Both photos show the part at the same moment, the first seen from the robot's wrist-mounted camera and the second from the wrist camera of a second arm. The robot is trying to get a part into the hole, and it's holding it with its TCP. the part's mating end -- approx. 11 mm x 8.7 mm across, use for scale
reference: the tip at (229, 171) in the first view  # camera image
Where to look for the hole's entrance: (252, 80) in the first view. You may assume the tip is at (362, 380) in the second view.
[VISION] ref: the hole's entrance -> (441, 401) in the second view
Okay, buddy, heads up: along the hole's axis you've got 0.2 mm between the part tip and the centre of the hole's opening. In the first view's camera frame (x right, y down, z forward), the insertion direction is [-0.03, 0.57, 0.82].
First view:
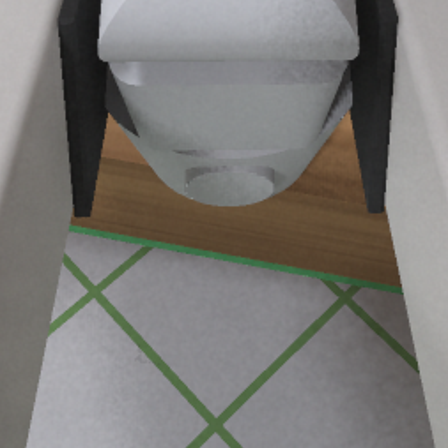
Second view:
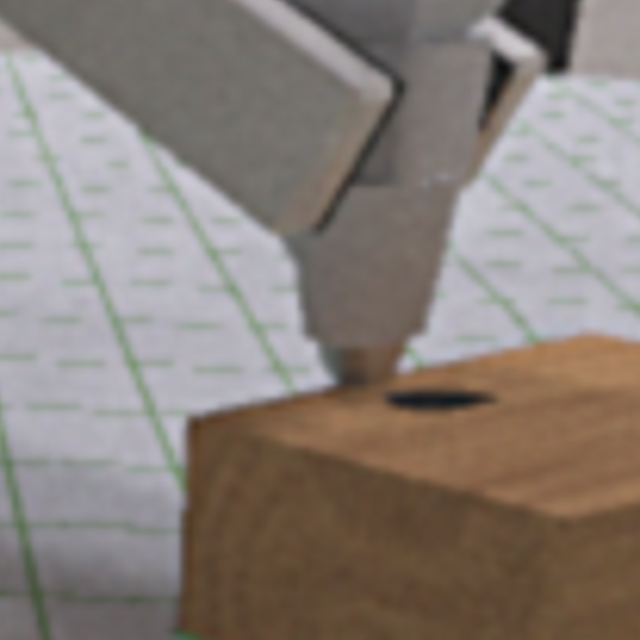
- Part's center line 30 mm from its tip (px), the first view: (229, 43)
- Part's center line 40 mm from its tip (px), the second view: (382, 38)

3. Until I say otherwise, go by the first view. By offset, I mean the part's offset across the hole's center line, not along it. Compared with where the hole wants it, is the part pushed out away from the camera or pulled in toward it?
Pulled in

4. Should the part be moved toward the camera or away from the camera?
away from the camera

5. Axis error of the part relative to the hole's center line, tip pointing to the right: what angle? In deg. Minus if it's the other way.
0

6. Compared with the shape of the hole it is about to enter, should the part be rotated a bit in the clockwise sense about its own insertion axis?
Yes

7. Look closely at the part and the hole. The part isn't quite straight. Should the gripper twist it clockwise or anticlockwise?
clockwise
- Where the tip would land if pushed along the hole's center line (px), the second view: (361, 381)
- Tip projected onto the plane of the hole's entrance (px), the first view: (229, 172)
